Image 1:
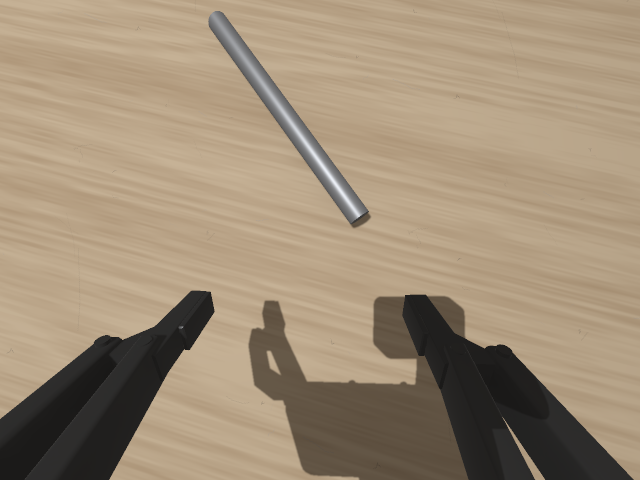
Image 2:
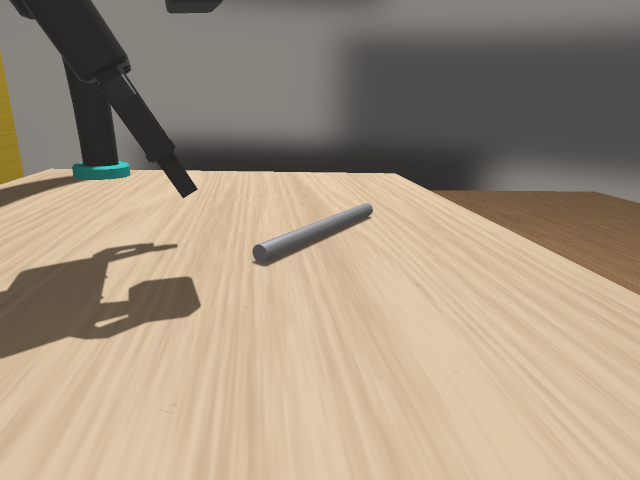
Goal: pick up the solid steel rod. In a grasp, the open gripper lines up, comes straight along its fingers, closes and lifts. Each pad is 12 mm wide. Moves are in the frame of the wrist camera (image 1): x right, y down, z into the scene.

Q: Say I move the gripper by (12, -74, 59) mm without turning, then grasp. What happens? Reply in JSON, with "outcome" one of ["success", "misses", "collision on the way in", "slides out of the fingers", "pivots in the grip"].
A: {"outcome": "slides out of the fingers"}
